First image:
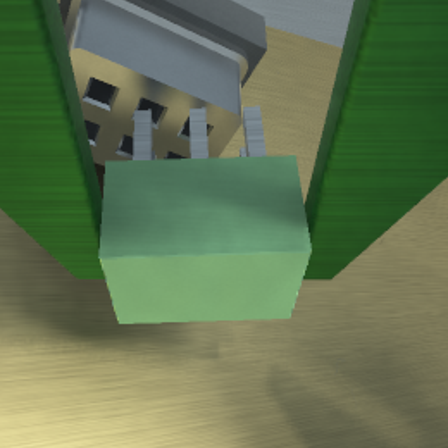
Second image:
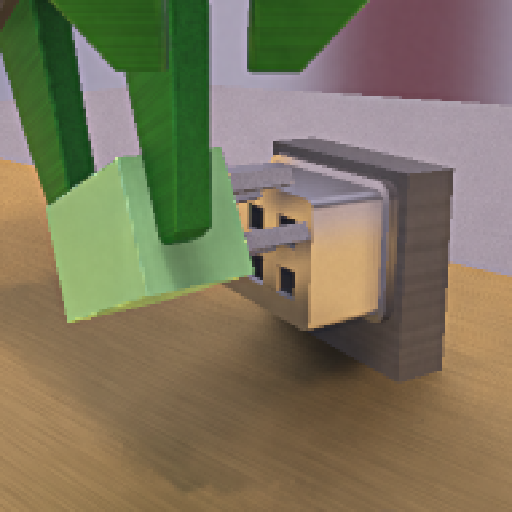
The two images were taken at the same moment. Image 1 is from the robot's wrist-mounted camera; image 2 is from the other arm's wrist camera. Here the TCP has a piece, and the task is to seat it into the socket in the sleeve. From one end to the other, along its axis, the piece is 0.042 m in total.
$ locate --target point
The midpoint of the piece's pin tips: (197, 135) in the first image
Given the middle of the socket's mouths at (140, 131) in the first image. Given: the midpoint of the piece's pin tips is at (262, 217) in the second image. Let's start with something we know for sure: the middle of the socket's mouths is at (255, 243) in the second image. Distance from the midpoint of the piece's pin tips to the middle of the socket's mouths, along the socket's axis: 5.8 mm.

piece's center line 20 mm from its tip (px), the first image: (200, 202)
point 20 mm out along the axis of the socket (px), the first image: (134, 192)
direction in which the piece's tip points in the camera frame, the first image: [-0.03, -0.87, 0.48]
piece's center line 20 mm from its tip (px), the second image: (187, 230)
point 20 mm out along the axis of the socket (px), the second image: (182, 255)
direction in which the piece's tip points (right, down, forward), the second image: [0.84, -0.07, 0.54]
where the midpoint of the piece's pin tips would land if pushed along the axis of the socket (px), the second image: (283, 214)
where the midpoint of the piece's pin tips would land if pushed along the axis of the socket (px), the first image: (197, 118)
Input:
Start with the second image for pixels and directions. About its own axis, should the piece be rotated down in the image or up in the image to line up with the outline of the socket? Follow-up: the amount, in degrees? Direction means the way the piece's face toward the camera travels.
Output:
26° down
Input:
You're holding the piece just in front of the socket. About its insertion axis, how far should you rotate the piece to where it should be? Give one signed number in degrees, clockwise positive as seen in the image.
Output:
+26°
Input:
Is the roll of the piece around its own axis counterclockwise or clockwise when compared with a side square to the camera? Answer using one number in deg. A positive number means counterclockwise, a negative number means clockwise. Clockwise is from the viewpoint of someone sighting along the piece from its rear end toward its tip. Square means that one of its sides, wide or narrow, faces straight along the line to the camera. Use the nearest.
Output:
7
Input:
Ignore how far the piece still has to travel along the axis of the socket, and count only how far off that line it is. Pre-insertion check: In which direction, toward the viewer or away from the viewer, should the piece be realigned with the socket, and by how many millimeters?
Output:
Away from the viewer, 13.5 mm
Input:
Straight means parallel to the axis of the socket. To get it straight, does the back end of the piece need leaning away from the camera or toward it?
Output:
Away from the camera
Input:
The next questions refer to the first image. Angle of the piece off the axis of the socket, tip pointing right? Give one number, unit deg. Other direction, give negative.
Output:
-3
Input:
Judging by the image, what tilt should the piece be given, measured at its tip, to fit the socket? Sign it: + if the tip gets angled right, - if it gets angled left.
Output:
3°
